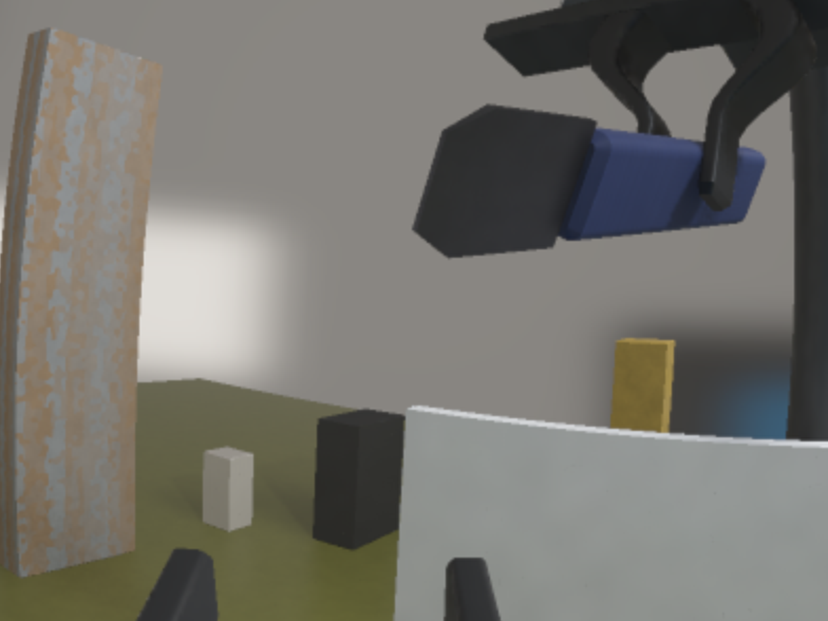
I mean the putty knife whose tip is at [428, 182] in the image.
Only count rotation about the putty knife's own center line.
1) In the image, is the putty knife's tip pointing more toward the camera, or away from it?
Toward
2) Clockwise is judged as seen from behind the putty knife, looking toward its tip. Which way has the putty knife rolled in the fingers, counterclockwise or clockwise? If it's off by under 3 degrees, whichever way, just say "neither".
Counterclockwise
